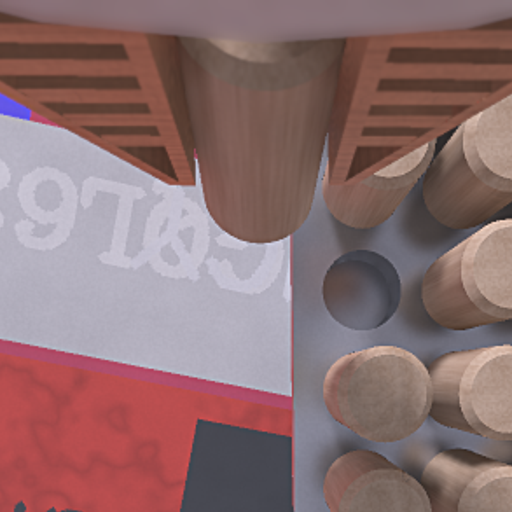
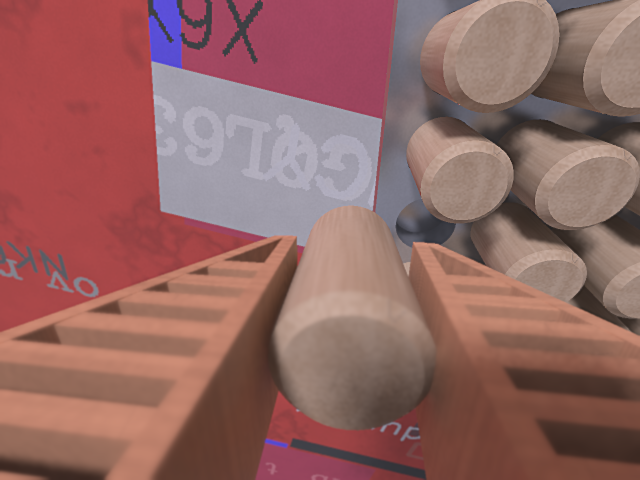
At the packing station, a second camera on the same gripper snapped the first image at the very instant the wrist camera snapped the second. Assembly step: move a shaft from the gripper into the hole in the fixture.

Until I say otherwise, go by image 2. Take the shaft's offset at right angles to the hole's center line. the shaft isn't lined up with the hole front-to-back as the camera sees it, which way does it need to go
back, away from the camera
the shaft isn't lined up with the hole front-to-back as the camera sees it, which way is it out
forward, toward the camera
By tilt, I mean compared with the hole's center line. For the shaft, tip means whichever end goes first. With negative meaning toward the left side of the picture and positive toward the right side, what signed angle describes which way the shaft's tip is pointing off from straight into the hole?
-4°
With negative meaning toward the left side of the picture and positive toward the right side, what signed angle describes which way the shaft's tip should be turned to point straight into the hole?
+4°
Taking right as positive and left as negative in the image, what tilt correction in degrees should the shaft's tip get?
4°
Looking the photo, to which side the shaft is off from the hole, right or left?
Left
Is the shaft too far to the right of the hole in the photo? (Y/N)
N
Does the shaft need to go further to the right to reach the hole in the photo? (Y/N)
Y
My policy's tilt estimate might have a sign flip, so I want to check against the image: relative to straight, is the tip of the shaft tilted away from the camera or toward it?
The tip is tilted away from the camera.
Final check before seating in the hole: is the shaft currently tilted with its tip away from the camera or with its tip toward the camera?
It is tilted with its tip 10° away from the camera.
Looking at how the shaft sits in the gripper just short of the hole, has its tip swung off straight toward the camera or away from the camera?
Its tip has swung 10° away from the camera.
